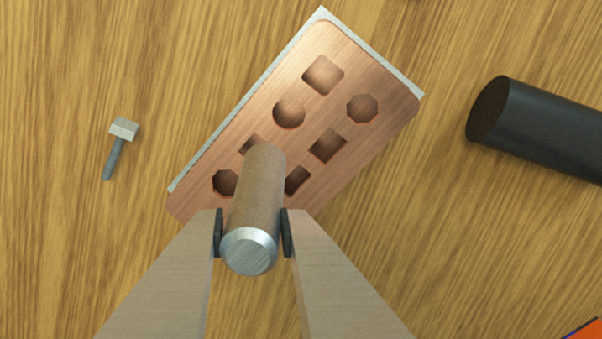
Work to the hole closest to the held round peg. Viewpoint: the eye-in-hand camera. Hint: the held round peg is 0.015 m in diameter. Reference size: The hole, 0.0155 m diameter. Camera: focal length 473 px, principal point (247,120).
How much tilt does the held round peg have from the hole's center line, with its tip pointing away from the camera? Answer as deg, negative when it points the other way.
-5
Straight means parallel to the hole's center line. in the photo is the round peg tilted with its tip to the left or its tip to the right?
left
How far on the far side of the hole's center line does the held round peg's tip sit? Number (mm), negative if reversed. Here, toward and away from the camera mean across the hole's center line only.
4.6
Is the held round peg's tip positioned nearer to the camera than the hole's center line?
No
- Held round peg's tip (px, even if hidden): (265,159)
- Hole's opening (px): (288,114)
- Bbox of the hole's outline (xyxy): [271, 97, 305, 130]
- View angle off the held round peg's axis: 26 degrees
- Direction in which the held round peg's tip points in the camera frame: [0.11, -0.36, 0.93]
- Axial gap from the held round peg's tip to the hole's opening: 51.5 mm
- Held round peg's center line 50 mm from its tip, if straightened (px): (244,226)
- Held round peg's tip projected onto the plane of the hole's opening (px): (277,121)
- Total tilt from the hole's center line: 6 degrees
